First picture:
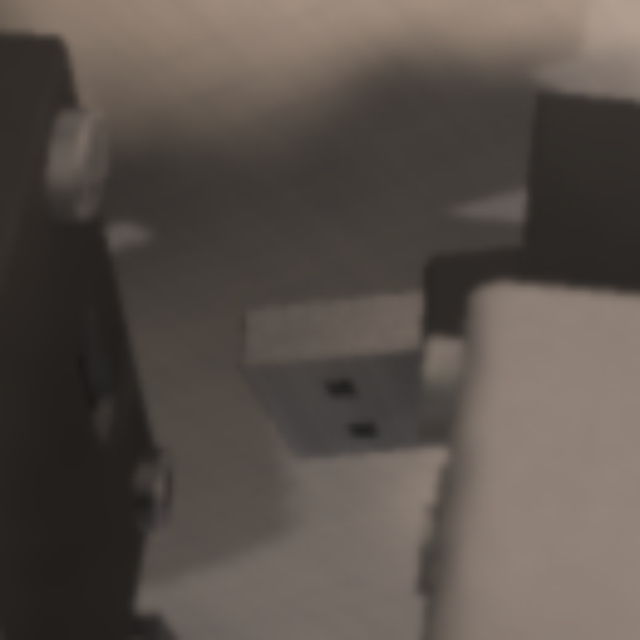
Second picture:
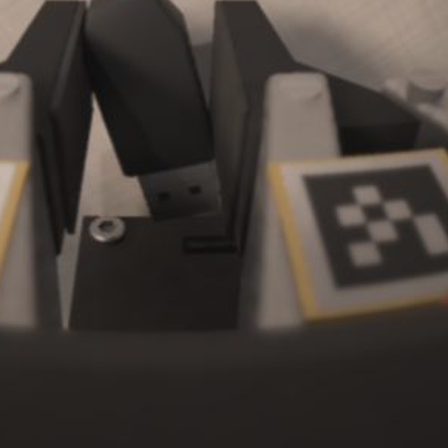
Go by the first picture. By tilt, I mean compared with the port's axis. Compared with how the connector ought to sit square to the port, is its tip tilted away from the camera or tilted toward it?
Away from the camera
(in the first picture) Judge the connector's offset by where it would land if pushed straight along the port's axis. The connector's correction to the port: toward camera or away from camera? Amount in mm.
Away from camera, 6.4 mm.
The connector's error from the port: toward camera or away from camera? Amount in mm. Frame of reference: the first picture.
Toward camera, 6.4 mm.
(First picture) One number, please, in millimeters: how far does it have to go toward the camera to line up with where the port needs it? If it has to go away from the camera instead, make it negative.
-6.4 mm
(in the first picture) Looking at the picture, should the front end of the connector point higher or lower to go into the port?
higher
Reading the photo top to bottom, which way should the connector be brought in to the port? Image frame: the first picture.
Toward the bottom
